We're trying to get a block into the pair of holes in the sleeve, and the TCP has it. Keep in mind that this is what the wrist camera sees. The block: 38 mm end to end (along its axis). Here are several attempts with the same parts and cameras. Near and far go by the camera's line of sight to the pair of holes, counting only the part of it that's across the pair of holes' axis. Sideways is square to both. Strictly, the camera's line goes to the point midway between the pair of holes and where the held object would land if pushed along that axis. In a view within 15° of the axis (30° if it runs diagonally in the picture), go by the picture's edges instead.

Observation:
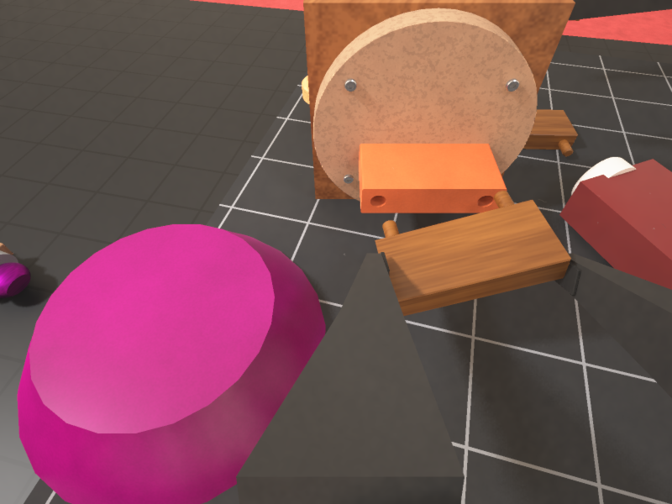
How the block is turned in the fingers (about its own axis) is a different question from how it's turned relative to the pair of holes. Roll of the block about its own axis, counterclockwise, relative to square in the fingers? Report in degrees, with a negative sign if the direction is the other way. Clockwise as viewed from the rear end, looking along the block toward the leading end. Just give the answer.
+13.7

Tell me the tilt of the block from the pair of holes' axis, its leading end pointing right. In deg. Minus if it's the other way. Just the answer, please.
-7.4

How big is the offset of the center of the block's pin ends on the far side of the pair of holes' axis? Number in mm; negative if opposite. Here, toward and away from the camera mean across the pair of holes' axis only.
-2

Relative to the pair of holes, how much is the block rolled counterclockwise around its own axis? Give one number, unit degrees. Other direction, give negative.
+13.7

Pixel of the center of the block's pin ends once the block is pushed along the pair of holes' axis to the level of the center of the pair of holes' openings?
[440, 195]

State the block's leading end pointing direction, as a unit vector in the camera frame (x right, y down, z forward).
[-0.13, -0.75, 0.64]

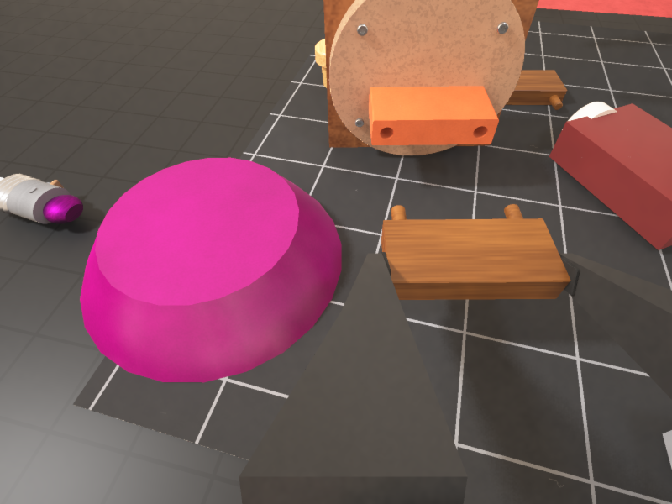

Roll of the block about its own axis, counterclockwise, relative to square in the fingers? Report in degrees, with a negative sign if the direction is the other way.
+0.8

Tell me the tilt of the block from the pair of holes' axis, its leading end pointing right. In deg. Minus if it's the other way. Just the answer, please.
0.0

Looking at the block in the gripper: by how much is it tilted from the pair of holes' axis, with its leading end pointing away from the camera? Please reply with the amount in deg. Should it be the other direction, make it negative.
0.0

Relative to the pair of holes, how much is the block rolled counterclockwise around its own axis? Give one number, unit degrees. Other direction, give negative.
0.0

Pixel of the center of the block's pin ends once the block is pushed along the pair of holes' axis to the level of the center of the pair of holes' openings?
[434, 132]

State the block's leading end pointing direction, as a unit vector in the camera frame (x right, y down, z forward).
[0.00, -0.77, 0.64]

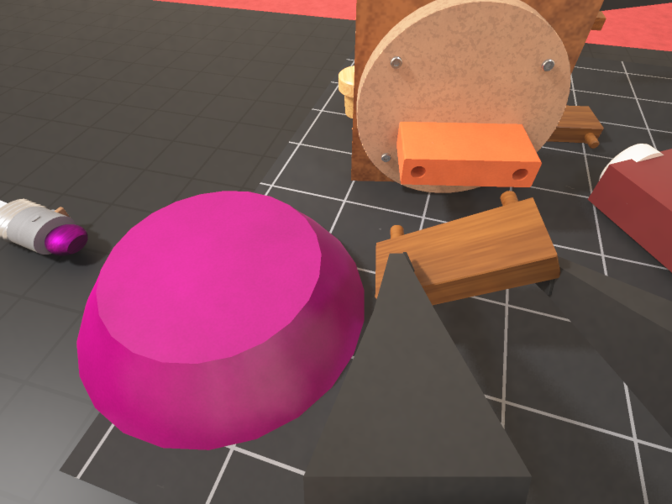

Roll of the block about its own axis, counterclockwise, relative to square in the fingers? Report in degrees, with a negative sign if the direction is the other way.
+26.8

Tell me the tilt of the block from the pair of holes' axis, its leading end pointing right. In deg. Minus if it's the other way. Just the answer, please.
+1.1

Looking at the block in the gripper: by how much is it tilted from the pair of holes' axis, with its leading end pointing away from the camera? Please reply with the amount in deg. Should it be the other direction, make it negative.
+3.6

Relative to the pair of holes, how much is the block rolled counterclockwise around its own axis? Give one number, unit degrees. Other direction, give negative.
+27.1

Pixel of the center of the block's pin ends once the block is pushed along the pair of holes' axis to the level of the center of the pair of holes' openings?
[441, 174]

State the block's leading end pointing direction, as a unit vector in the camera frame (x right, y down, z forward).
[0.08, -0.70, 0.71]
